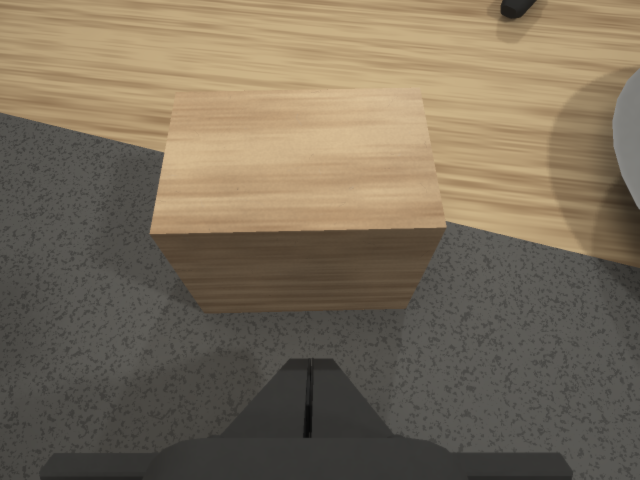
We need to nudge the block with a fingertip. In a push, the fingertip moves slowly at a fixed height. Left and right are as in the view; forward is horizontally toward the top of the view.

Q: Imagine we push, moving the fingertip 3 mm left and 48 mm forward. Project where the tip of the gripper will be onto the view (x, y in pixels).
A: (305, 237)

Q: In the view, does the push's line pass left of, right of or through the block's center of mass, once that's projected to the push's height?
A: Through it

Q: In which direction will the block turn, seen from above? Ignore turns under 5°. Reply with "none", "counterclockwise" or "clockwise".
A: none
